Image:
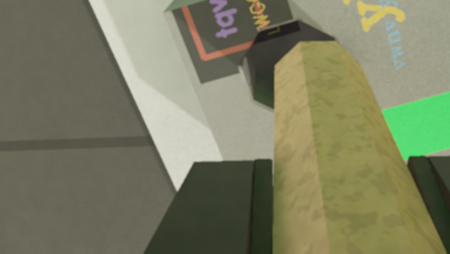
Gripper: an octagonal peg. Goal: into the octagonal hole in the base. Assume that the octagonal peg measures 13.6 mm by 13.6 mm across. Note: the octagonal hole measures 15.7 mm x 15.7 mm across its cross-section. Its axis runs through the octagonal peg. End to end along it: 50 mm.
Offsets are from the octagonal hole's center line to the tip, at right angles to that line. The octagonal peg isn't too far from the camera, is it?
Yes, it is.
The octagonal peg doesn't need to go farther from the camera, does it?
No, it doesn't.
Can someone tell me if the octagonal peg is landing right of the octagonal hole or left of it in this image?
It's landing right of it.
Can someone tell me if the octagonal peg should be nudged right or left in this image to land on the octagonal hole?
It should be nudged left.
